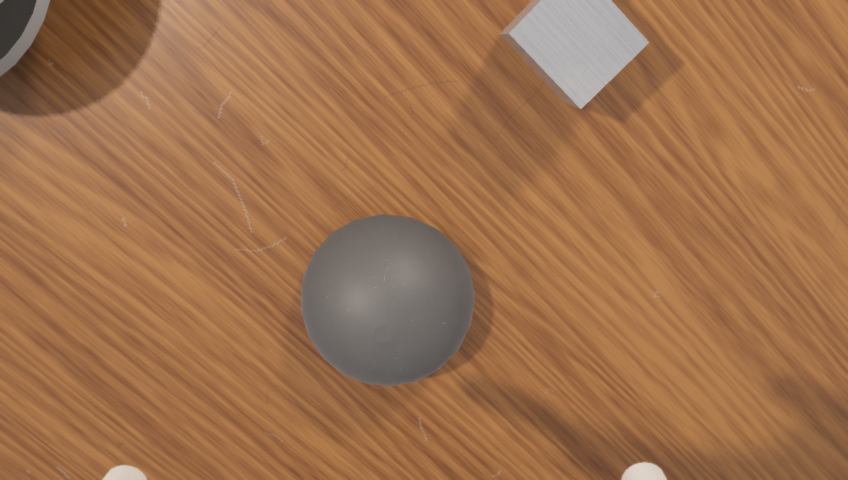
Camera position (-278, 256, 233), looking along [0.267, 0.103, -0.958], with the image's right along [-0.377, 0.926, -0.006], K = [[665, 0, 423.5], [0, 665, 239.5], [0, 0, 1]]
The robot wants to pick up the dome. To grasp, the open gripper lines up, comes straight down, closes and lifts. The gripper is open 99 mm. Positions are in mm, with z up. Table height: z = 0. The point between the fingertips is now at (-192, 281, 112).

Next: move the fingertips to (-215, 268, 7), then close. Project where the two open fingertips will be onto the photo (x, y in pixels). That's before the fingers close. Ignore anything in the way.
(252, 230) and (533, 227)

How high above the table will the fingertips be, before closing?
7 mm

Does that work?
No
